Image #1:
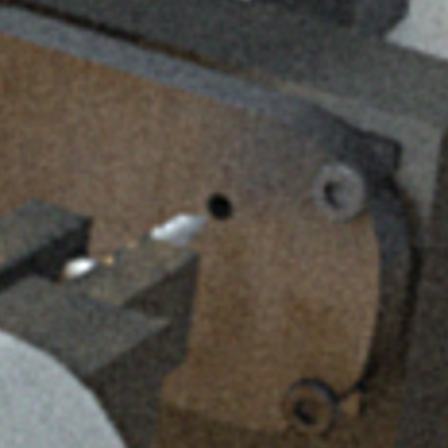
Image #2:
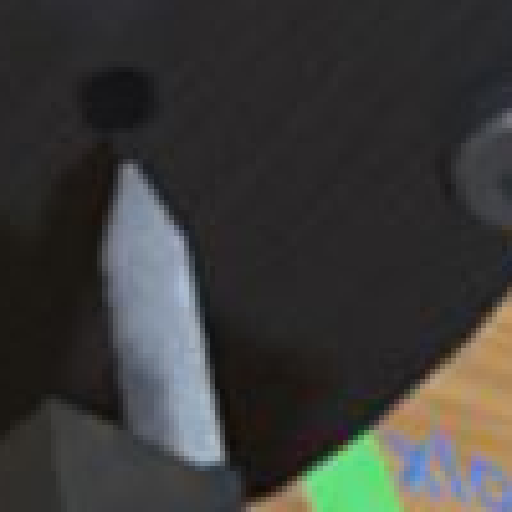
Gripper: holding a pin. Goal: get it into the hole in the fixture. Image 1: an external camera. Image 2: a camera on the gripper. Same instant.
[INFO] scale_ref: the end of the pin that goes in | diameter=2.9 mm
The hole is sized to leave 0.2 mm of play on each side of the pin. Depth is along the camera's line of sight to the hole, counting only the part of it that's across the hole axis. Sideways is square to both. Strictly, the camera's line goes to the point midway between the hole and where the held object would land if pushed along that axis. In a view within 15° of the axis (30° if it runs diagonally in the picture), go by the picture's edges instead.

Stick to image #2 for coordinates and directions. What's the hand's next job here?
It's lined up and straight, so push it straight in.
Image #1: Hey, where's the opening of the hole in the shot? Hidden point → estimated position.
(220, 207)
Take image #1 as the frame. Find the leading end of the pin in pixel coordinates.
(204, 217)
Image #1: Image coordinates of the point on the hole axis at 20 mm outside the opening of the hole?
(130, 262)
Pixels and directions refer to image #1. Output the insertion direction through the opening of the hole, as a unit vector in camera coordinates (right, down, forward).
[0.46, -0.32, 0.83]
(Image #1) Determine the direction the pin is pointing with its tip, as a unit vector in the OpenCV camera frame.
[0.46, -0.32, 0.83]
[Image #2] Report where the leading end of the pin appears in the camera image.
(128, 167)
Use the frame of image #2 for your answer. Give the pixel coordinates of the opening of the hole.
(117, 100)
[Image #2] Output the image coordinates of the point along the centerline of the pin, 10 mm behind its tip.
(162, 369)
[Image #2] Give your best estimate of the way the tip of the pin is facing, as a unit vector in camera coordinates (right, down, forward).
[-0.04, -0.68, 0.73]
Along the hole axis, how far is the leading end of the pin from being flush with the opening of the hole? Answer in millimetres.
3.6 mm
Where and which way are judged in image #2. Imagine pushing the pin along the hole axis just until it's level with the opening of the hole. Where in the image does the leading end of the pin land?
(117, 100)
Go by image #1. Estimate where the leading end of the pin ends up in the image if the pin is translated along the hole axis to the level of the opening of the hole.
(220, 207)
